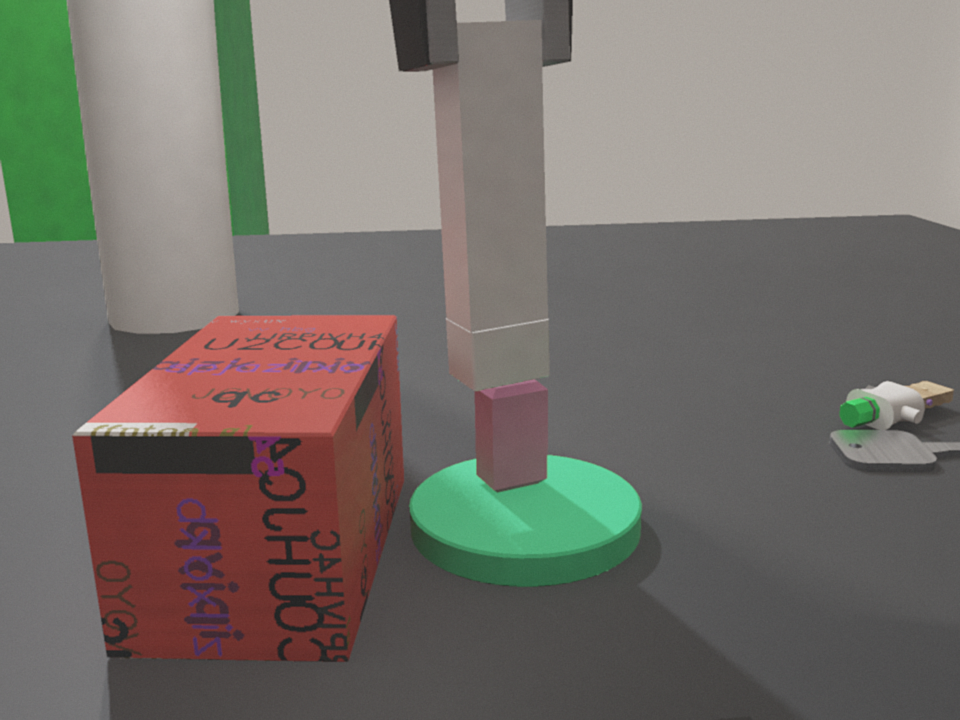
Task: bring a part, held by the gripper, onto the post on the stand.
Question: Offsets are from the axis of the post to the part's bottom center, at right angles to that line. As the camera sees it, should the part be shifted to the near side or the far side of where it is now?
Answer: the far side

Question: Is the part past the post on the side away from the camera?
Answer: No

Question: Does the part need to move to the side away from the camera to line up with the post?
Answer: Yes

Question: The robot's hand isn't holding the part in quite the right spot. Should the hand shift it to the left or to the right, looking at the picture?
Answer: It should shift it to the right.
